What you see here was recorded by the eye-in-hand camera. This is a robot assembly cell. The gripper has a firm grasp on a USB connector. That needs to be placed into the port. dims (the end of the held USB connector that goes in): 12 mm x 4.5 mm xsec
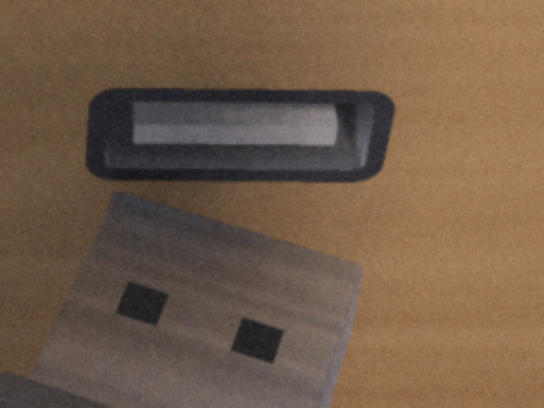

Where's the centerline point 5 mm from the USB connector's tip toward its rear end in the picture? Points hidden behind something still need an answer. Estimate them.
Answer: (201, 339)

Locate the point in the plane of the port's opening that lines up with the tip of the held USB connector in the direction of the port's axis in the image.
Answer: (228, 194)

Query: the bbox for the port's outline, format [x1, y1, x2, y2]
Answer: [103, 100, 377, 170]

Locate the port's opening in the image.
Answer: (238, 136)

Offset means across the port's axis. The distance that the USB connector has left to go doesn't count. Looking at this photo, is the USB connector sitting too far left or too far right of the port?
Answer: It's sitting too far left.

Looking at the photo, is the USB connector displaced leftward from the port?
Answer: Yes

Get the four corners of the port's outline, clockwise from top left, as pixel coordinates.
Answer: (108, 100), (377, 103), (363, 170), (103, 168)

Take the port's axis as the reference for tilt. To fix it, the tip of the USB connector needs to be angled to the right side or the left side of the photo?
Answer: It needs to be angled to the left side.

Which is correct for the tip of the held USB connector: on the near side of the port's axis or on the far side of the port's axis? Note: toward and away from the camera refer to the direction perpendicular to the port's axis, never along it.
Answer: far side

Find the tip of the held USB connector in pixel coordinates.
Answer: (234, 253)

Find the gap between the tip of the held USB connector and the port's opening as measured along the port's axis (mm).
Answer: 3

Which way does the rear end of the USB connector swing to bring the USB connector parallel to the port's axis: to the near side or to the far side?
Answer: far side

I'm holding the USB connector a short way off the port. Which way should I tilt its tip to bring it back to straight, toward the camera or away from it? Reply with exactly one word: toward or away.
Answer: toward

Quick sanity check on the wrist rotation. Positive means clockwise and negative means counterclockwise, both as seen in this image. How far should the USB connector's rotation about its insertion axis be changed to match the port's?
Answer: 1.9°
